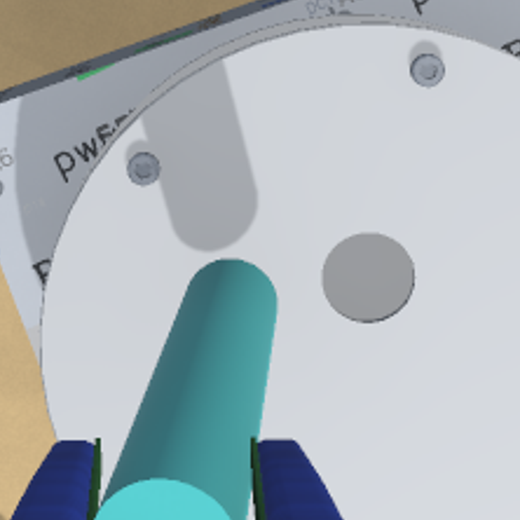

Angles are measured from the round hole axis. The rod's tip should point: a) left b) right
a
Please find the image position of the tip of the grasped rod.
(231, 303)
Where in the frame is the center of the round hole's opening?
(368, 278)
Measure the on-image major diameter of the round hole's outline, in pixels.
94 px
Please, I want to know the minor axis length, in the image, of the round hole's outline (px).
90 px
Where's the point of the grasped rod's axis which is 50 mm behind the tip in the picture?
(200, 416)
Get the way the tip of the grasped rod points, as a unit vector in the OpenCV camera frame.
[0.12, -0.13, 0.98]
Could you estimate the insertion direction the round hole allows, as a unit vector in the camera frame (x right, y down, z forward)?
[0.02, -0.13, 0.99]
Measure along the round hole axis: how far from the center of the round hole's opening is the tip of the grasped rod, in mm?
10.4 mm
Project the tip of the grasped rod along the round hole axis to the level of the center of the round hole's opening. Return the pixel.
(230, 286)
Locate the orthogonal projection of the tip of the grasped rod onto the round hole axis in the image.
(376, 294)
